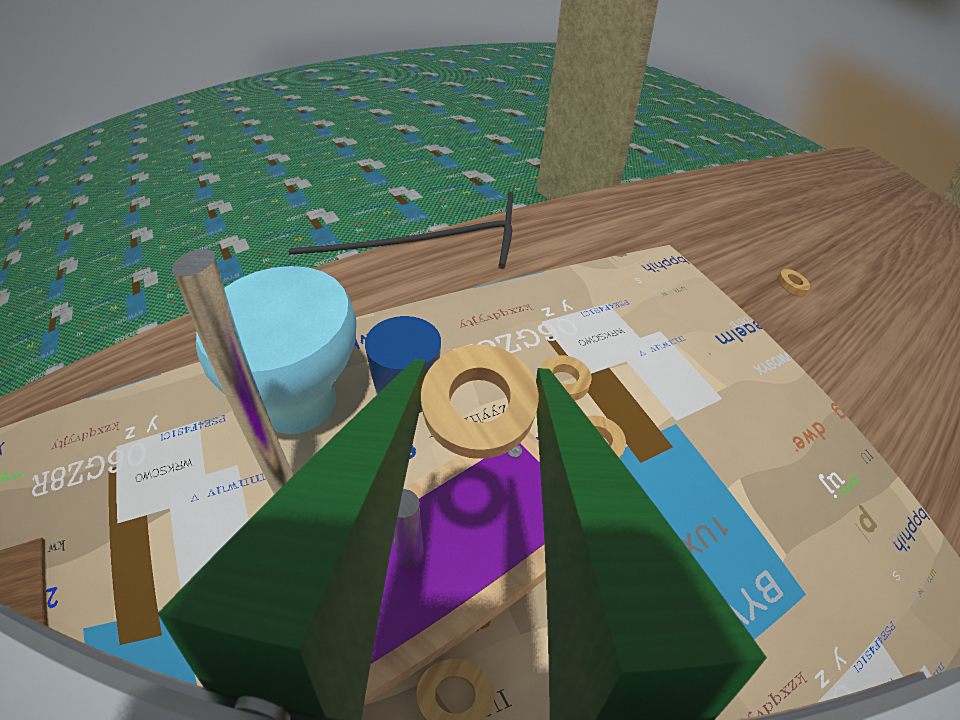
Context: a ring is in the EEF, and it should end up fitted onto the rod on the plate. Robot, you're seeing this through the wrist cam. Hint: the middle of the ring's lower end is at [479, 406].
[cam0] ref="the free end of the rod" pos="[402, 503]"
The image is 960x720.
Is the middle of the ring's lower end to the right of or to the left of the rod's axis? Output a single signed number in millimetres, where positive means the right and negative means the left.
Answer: 21.2
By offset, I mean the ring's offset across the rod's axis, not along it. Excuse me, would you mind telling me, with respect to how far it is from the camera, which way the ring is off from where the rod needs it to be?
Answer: Too far from the camera
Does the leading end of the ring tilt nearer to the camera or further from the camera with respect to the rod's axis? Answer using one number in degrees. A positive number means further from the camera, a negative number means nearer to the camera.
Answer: 13
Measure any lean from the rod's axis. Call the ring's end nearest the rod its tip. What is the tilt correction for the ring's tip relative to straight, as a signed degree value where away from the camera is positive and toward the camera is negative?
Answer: -13°
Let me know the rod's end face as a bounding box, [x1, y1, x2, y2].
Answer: [386, 489, 419, 517]
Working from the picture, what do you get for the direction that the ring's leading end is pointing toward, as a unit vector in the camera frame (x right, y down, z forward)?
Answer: [-0.03, 0.50, 0.86]
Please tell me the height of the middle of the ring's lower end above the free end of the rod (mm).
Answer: 41.2 mm
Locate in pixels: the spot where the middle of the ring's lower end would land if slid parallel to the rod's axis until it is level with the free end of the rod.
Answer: [471, 488]
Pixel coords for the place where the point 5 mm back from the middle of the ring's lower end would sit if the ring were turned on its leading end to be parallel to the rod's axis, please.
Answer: [480, 392]
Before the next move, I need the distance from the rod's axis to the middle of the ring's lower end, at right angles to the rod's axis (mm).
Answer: 21.8 mm
